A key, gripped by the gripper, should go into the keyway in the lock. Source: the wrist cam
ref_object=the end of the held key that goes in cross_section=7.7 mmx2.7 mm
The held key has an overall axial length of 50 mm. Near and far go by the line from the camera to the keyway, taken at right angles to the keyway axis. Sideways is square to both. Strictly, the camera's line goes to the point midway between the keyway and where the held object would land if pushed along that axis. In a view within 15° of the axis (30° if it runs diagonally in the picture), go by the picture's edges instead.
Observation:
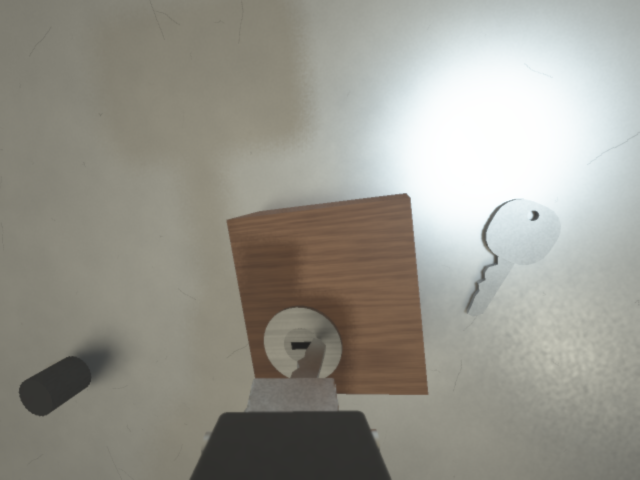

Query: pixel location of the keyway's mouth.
(301, 345)
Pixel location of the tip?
(316, 341)
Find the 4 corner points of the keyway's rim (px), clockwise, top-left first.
(290, 342), (311, 341), (313, 349), (291, 349)
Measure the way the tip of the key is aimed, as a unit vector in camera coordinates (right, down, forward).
[0.19, -0.30, 0.93]
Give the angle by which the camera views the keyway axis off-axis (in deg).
32 degrees
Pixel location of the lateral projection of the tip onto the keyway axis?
(300, 348)
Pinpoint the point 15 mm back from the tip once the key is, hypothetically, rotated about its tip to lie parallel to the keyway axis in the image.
(306, 365)
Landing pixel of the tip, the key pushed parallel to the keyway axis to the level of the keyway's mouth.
(318, 338)
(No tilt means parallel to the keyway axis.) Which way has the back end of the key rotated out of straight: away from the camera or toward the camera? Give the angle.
Away from the camera, 6°
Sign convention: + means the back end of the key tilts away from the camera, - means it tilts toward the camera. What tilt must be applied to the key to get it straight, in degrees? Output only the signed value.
-6
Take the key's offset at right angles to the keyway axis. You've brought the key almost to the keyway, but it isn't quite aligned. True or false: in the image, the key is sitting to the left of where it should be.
False
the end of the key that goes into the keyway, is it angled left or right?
left
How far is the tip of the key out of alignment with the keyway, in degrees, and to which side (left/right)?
4 degrees, left
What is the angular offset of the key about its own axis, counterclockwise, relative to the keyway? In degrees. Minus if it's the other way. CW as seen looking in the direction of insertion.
-12
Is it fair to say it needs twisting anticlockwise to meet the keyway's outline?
Yes
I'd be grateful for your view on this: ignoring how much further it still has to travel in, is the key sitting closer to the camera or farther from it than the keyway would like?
closer
